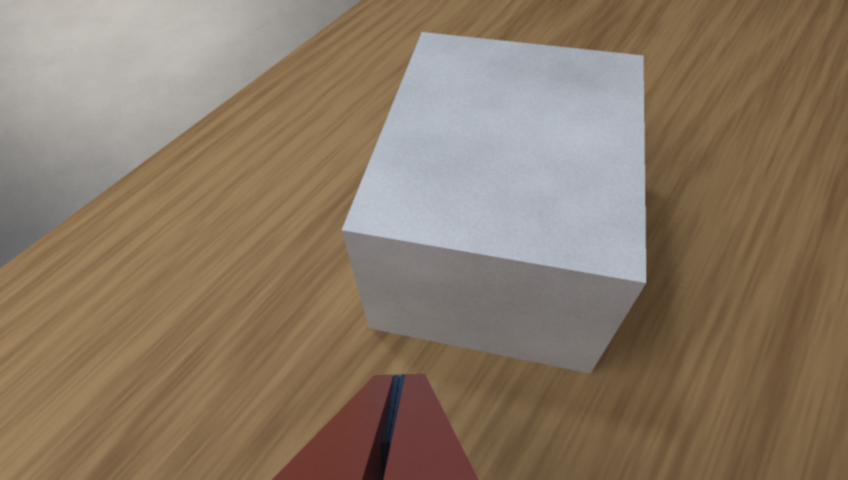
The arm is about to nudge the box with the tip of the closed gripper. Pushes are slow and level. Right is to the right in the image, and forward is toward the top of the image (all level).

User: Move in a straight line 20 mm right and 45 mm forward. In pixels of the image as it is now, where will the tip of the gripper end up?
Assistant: (467, 250)

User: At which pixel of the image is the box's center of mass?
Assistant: (502, 195)

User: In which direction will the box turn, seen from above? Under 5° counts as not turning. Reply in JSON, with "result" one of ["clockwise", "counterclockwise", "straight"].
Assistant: {"result": "straight"}

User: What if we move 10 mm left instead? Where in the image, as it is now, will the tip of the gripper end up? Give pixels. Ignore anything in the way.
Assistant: (363, 391)

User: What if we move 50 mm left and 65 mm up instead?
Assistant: (74, 262)

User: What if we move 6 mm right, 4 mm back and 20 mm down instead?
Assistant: (426, 426)

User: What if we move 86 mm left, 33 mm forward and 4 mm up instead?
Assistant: (117, 282)
